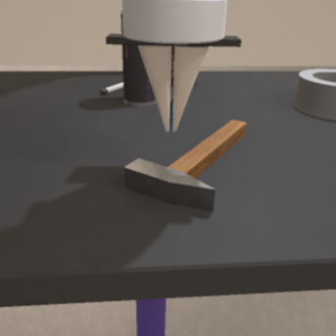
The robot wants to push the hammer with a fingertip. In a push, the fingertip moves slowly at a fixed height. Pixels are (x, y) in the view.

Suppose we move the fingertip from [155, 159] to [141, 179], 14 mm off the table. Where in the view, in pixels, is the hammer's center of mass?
[169, 178]

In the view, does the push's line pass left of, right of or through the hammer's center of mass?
Left of it

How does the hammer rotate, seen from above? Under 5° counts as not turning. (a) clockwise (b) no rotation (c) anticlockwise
c
